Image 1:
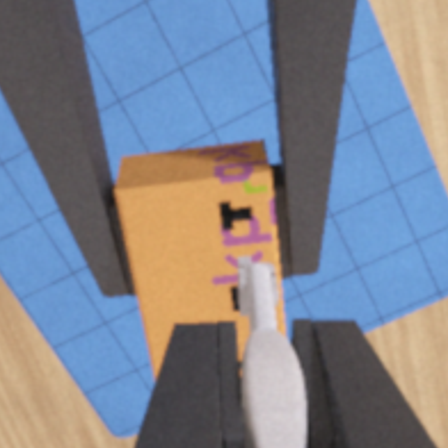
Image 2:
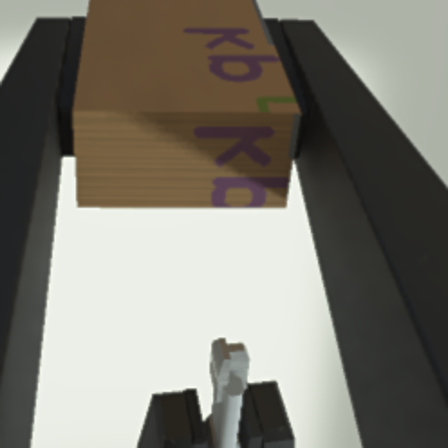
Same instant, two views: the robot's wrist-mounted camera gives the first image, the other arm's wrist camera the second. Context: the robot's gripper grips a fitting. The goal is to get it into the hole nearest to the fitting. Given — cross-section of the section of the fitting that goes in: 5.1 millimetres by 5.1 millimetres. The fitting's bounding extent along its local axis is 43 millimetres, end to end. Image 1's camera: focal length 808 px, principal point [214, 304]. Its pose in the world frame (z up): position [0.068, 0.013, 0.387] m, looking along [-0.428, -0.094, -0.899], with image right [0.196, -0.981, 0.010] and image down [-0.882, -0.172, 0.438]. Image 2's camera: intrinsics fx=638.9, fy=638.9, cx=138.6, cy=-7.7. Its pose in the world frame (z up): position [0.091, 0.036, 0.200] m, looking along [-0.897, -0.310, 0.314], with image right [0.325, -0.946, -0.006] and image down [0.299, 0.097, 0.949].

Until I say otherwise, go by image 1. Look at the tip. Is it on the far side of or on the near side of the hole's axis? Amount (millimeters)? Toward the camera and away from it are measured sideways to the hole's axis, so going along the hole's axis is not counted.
near side, 5.7 mm
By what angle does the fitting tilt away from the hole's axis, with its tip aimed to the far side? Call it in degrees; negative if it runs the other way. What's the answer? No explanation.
0
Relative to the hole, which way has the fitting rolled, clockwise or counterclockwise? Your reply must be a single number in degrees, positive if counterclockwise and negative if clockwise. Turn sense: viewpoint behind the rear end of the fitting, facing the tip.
-6
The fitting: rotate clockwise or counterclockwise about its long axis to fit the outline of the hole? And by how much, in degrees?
counterclockwise, 6 deg
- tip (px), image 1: [255, 266]
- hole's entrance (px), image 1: [236, 214]
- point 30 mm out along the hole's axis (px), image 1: [244, 307]
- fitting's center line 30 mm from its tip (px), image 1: [271, 402]
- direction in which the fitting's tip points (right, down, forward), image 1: [-0.02, -0.54, 0.84]
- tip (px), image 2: [232, 347]
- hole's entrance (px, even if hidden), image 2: [226, 176]
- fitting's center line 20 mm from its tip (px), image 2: [223, 428]
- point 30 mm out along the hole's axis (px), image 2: [213, 322]
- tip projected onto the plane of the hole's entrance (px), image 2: [249, 205]
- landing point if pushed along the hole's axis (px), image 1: [245, 184]
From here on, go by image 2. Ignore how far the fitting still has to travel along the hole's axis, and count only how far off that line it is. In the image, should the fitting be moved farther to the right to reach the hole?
No
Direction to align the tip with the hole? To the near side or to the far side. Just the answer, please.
far side
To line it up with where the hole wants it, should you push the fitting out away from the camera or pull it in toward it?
Push out
